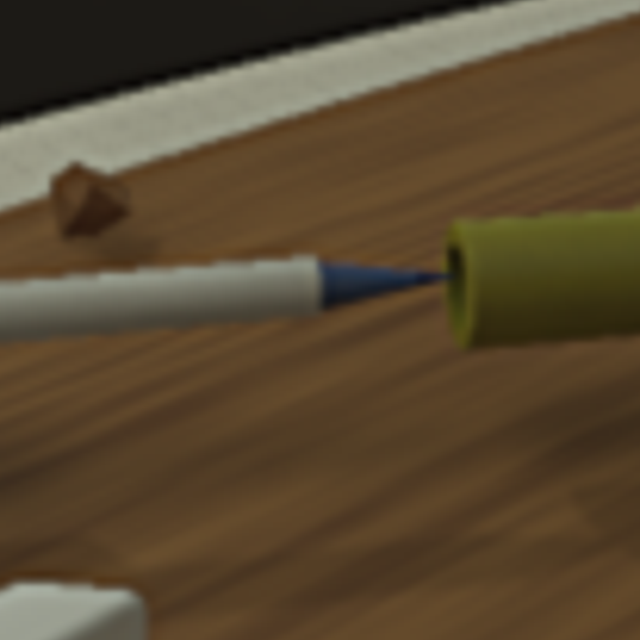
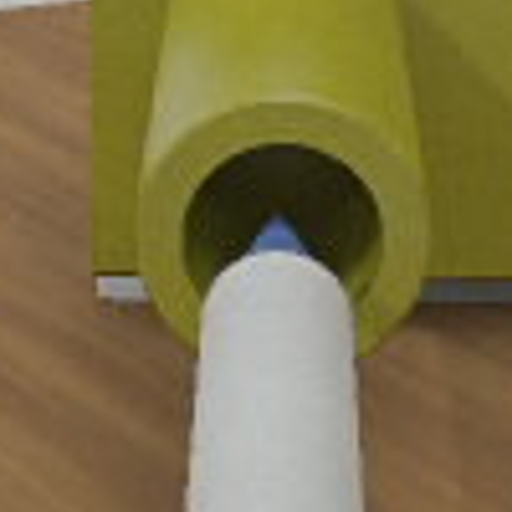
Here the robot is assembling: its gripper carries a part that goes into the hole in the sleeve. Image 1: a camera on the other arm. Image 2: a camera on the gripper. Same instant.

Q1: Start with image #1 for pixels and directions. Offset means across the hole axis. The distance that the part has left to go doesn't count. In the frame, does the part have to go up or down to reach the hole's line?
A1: It has to go down in the frame.
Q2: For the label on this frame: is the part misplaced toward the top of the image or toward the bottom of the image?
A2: Top
